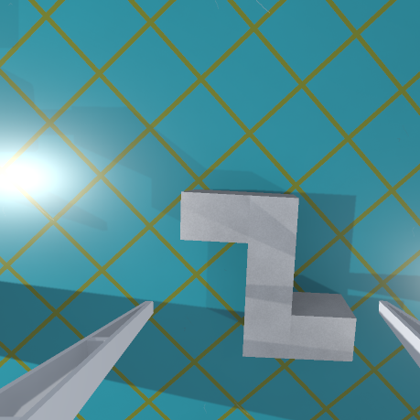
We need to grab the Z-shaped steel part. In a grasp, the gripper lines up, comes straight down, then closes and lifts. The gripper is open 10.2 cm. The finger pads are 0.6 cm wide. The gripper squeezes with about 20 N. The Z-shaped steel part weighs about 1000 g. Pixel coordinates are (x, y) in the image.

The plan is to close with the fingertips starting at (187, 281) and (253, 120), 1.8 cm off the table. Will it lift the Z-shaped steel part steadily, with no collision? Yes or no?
No
